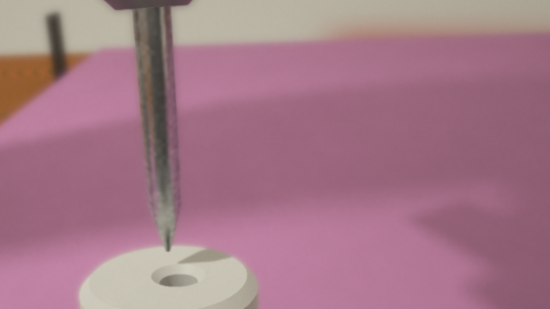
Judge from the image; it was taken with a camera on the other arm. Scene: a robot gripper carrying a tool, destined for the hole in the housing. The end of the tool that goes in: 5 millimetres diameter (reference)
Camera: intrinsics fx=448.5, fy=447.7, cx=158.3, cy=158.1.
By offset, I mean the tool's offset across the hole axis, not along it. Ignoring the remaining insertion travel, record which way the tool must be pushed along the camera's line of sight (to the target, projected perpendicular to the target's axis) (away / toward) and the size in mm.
Toward, 3.2 mm

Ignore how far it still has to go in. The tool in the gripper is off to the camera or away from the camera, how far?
Away from the camera, 3.2 mm.

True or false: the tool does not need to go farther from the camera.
True

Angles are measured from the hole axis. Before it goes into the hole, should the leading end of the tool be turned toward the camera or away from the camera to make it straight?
toward

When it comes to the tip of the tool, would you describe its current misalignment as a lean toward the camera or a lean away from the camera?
Away

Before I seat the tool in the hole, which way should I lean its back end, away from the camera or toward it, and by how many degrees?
Away from the camera, by 8 degrees.

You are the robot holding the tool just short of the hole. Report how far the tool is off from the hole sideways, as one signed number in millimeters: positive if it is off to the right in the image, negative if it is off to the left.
-1.2 mm

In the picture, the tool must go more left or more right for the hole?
More right

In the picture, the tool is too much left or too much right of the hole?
Too much left
